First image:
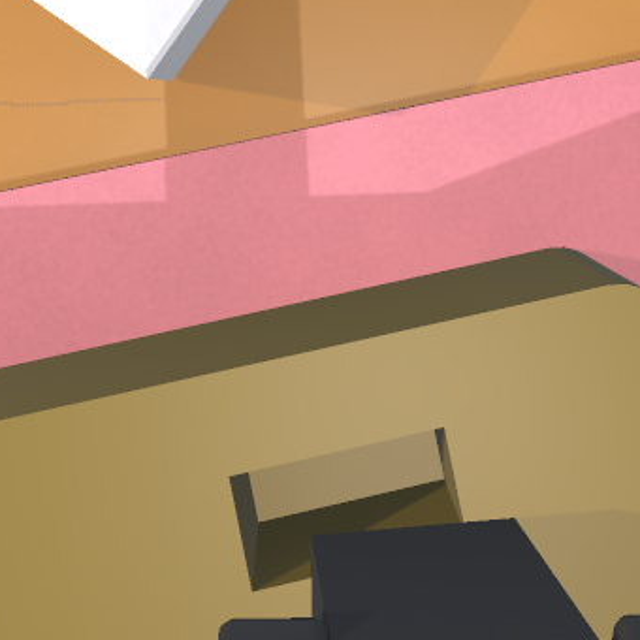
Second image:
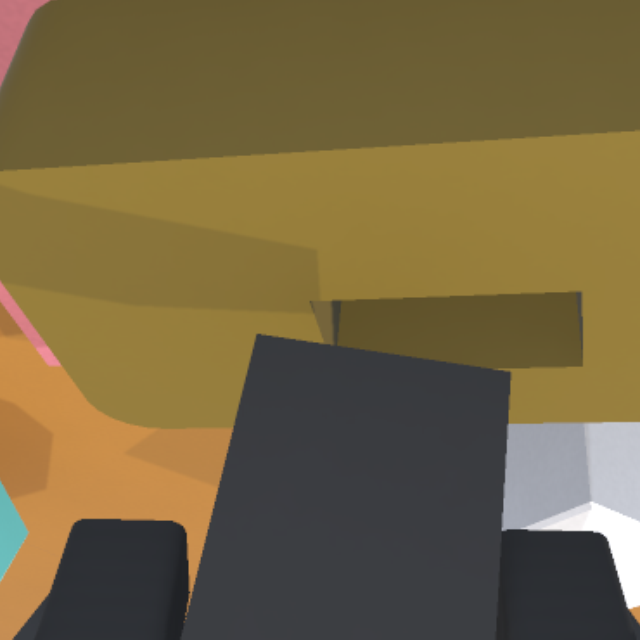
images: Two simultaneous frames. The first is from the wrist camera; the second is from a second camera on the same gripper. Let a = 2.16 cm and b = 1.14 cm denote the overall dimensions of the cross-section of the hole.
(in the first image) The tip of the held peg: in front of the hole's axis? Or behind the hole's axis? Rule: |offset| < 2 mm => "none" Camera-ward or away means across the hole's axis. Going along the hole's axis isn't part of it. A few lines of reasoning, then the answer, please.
The first image: tip at (415, 575), hole at (348, 508)
The second image: tip at (380, 380), hole at (449, 334)
Let g be the gap along the axis, d the offset away from the first image's camera, and s the offset to the right in the first image
s ≈ 5.0 mm
In the first image it looks 6.1 mm out along the axis: 0.45 g + 0.89 d - 0.05 s = 6.1
In the second image it looks 3.6 mm out along the axis: 0.85 g - 0.52 d + 0.04 s = 3.6
Solving: g = 6.4 mm, d = 3.9 mm
Answer: Behind
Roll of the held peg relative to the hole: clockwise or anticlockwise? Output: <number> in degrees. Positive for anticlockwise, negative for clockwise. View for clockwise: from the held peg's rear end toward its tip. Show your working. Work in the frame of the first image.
Across its tip, its midline runs from (311, 585) to (515, 566)
Matched to the hole, that would run from (313, 606) to (513, 546)
So it's rolled about 11° clockwise
Answer: -11
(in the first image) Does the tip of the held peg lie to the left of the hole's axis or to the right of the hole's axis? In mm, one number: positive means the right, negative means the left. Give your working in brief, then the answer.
Tip at (415, 575), hole at (348, 508)
Gap along the axis ≈ 6.4 mm
Pushed straight in, it lands at (406, 537)
Its miss has a component of 51.2 px to the right
Scale that way ≈ 10.18 px/mm
Offset = 51.2 / 10.18 = 5.0 mm
Answer: 5.0
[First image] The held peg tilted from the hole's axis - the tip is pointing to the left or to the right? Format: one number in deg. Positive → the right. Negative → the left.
-5
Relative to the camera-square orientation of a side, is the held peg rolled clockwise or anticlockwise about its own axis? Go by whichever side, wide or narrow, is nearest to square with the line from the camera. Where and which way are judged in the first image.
Clockwise
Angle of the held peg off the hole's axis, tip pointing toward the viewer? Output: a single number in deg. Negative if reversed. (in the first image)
0
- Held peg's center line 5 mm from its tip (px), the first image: (428, 609)
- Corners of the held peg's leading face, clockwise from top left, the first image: (310, 535), (514, 517), (516, 614), (311, 636)
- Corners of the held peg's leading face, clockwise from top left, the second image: (256, 333), (511, 371), (496, 425), (262, 389)
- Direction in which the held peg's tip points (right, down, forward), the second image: [0.16, -0.74, 0.66]
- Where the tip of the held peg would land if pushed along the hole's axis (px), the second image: (384, 310)
